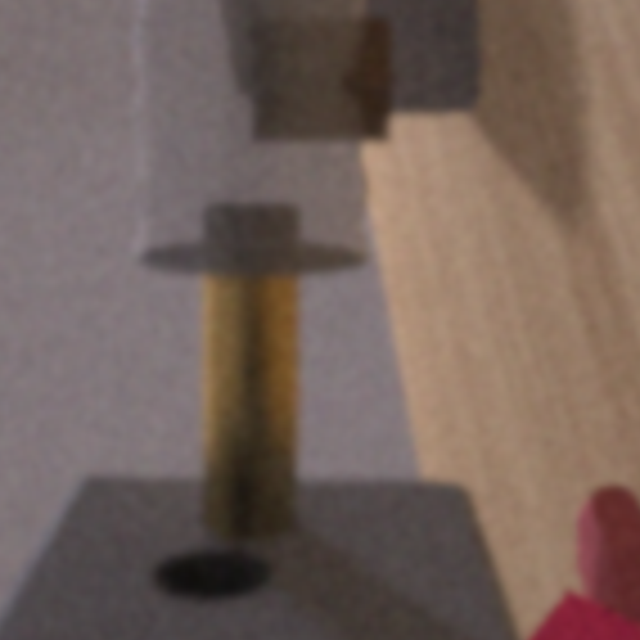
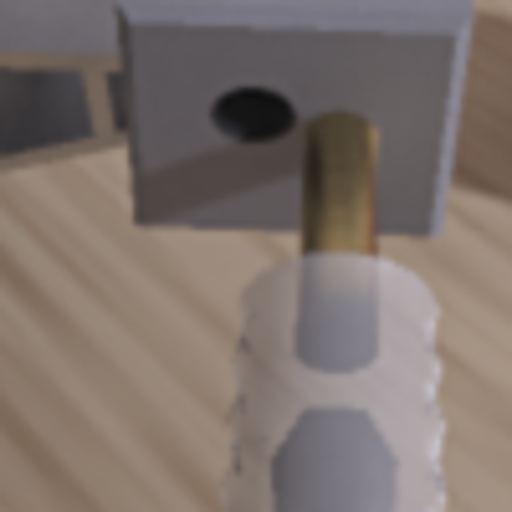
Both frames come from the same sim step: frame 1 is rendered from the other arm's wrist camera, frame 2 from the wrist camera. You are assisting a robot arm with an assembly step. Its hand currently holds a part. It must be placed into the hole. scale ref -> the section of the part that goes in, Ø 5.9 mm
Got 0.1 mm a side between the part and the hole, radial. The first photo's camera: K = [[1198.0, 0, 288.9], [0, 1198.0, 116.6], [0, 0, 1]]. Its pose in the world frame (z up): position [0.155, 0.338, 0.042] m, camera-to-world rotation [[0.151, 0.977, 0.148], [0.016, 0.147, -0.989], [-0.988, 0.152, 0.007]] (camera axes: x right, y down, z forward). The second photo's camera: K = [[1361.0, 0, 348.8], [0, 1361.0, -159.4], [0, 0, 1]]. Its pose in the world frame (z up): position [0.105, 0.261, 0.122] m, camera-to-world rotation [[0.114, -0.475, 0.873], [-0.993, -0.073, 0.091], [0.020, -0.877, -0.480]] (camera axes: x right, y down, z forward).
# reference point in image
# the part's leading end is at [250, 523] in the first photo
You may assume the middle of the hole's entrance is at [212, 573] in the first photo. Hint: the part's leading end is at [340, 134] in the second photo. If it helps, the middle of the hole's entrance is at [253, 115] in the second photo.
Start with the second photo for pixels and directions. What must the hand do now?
Shift the part 7.1 mm to the left and 1.6 mm nearer to the camera. Then slide it straight in.
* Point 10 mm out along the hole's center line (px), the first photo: [213, 394]
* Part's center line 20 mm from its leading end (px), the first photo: [251, 196]
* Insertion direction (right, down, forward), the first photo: [-0.01, 1.00, 0.04]
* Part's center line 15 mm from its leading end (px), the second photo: [337, 296]
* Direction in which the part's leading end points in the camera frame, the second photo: [0.01, -0.61, 0.79]
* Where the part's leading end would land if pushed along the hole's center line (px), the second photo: [340, 132]
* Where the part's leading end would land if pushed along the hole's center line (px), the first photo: [250, 525]

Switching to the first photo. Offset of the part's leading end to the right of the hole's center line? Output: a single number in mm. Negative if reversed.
2.2
